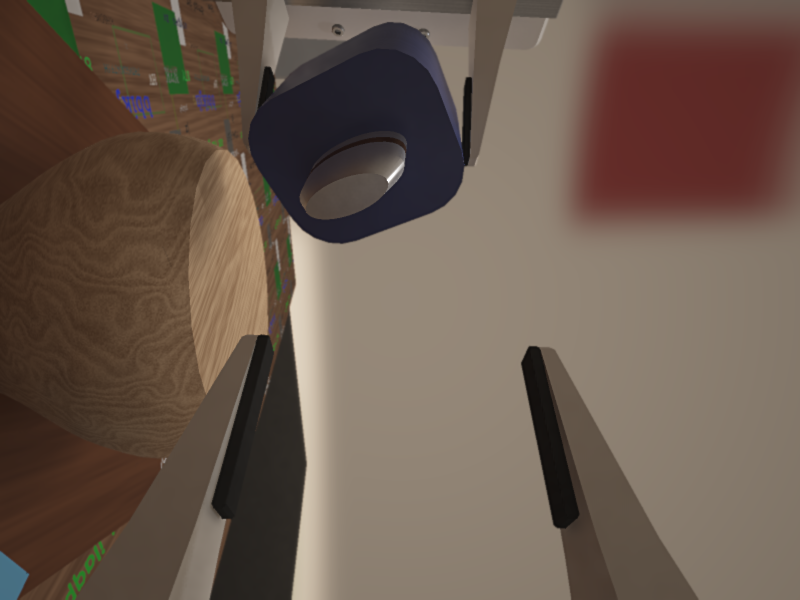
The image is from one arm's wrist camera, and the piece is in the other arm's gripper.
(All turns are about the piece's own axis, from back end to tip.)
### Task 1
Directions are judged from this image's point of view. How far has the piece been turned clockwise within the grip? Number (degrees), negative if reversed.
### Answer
-27

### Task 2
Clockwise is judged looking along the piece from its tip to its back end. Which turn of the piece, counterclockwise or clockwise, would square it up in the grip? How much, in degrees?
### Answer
Clockwise, 27°

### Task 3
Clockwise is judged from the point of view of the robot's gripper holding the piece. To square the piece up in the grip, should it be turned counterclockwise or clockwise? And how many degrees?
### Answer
Counterclockwise, 27°
